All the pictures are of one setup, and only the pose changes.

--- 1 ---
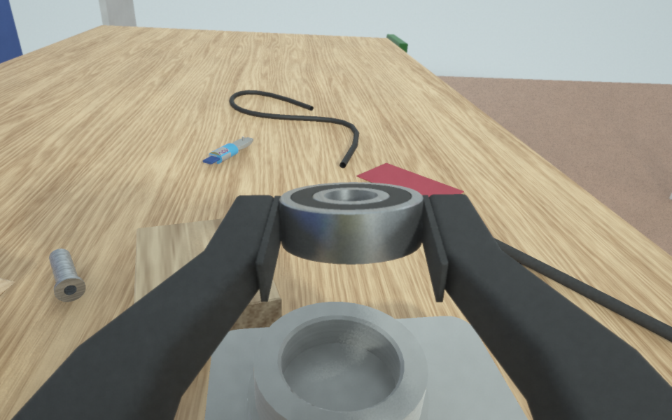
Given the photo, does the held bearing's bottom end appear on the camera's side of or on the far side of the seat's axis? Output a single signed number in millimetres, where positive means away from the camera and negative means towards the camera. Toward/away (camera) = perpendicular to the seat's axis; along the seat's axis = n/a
0

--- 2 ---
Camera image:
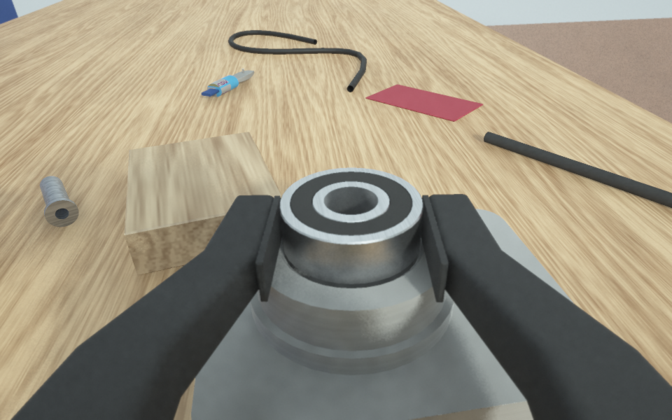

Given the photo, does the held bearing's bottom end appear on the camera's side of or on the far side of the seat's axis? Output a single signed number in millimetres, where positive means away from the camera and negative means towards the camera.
0

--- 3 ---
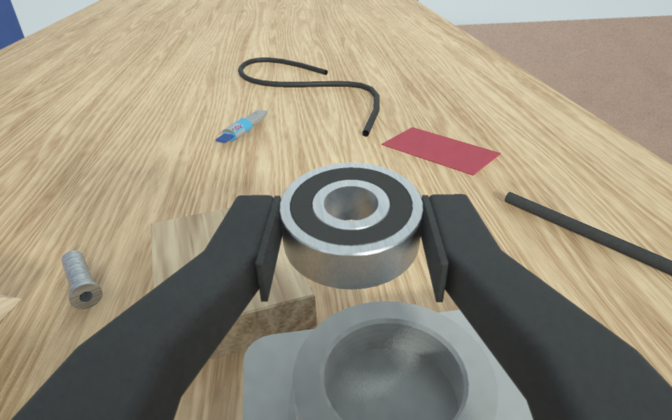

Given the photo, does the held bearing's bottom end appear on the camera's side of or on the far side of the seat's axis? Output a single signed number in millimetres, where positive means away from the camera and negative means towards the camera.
+19
